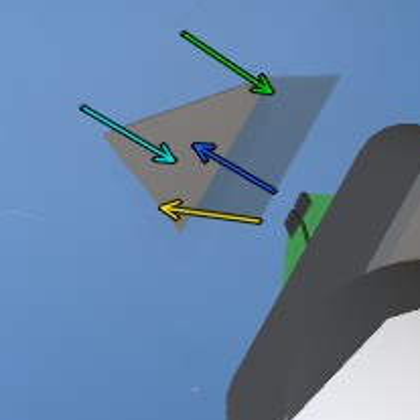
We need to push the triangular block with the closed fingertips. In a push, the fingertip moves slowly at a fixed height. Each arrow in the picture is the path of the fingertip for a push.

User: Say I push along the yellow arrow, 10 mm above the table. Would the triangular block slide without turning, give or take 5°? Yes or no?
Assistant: No
